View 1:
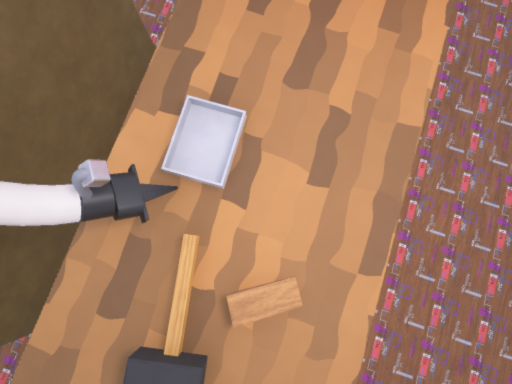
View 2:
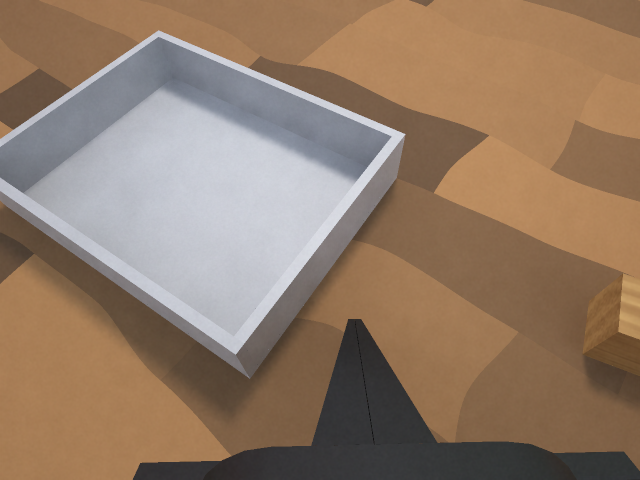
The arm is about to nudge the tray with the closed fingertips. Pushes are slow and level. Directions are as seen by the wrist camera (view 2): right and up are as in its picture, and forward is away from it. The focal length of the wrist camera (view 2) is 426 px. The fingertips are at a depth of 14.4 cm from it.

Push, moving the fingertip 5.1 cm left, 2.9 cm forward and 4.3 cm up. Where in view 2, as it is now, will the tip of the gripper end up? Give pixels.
(222, 204)

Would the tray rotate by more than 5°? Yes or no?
No

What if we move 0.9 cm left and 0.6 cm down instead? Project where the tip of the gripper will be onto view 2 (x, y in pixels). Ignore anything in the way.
(328, 340)

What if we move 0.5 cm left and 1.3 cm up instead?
(338, 286)

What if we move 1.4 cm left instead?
(313, 324)
